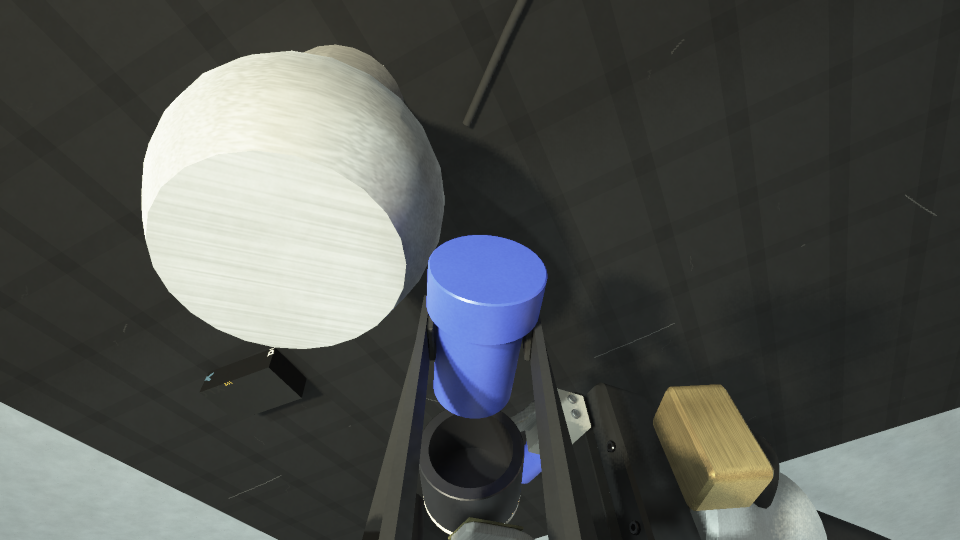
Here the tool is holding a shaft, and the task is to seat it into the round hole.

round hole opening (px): [470, 447]
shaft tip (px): [472, 385]
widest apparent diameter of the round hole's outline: 84 px
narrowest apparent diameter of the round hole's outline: 76 px
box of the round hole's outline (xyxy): [428, 411, 513, 487]
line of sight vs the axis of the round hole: 32°
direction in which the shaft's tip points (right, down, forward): [-0.10, 0.81, 0.59]
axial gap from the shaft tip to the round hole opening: 21 mm
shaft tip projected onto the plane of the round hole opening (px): [473, 420]
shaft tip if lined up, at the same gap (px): [470, 412]

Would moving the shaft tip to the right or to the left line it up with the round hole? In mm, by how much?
left, 1 mm

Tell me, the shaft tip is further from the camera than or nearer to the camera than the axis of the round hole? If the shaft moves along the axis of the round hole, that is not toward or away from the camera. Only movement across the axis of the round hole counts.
further

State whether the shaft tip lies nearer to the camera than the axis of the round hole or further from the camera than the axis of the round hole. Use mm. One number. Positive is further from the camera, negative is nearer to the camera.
11

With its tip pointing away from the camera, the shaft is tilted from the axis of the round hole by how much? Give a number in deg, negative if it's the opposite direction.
-1

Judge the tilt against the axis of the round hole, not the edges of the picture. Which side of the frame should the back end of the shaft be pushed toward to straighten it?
Left
